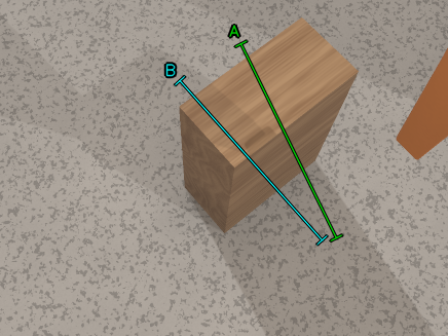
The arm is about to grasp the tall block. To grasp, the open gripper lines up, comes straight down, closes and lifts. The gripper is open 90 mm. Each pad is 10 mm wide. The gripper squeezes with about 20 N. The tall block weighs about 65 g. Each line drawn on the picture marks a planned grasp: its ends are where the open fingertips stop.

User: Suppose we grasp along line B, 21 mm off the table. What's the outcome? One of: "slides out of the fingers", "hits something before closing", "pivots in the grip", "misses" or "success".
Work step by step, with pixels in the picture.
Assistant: Open fingertips: [179, 80] and [322, 240]
Way in: clear.
The fingers overlap it by 55 mm from their tips.
Width at the pads: 26 mm
Once gripped, the pads press on it head-on.
Weight: about 65 g
Center of mass: [258, 138], 3 mm horizontally from the middle of where it's gripped
The pads can hold that.
Answer: success
